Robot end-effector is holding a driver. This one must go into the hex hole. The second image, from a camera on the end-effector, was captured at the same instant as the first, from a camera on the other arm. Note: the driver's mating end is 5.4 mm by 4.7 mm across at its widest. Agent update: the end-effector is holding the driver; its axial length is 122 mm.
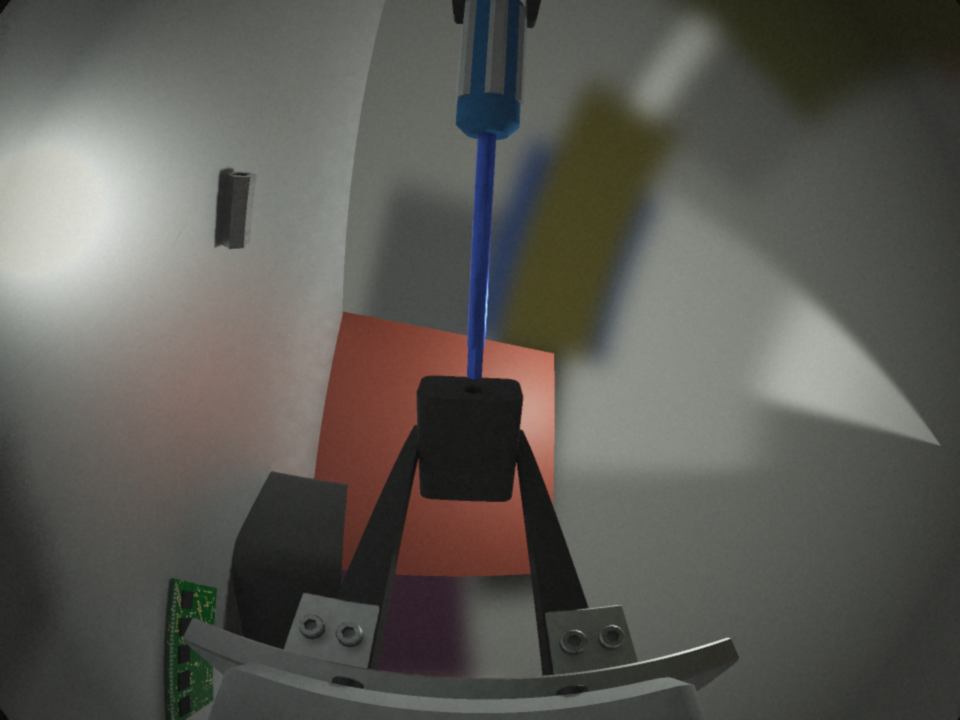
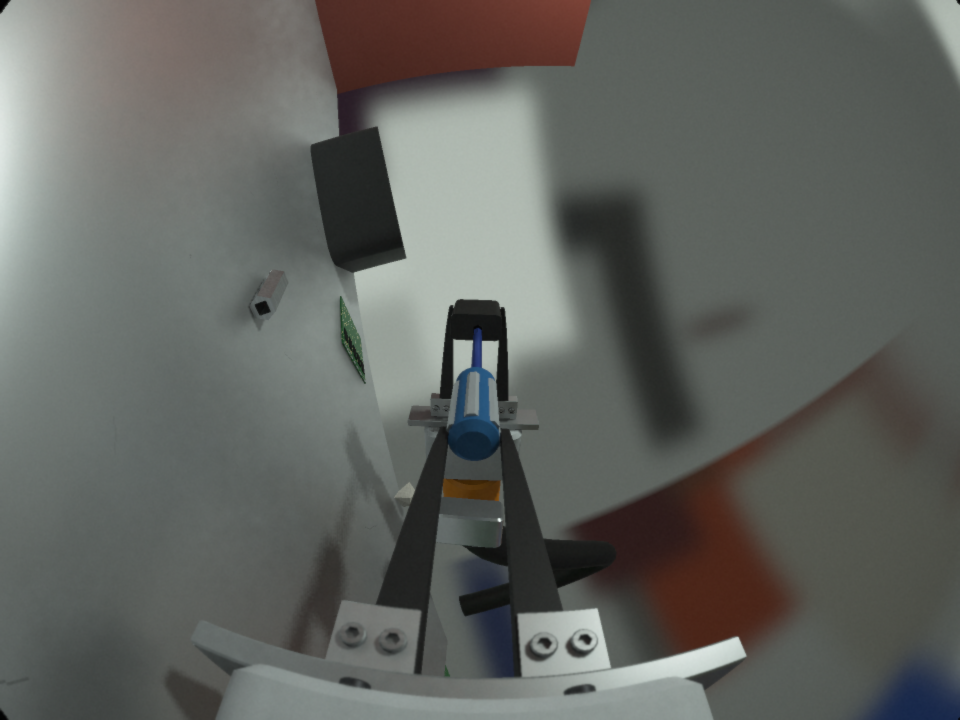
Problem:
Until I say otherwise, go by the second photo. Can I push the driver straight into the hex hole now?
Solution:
Yes. It's lined up and straight, so push it straight in.
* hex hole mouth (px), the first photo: (473, 389)
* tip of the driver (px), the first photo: (474, 377)
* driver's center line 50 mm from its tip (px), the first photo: (482, 212)
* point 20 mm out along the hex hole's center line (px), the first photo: (476, 327)
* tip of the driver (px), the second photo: (477, 331)
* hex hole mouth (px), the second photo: (477, 329)
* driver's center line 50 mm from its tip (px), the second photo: (476, 362)
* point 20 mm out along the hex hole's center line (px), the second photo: (477, 340)
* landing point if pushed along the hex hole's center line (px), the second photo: (477, 329)
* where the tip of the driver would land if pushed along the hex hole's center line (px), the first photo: (473, 389)
